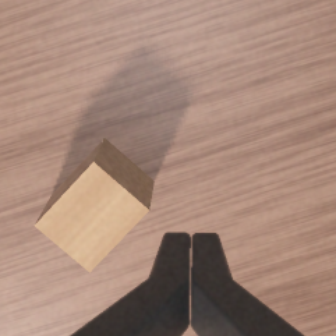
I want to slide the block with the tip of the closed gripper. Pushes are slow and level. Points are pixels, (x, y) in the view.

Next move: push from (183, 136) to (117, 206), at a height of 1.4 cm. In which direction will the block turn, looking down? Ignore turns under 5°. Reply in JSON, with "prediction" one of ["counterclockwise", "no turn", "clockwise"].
{"prediction": "clockwise"}
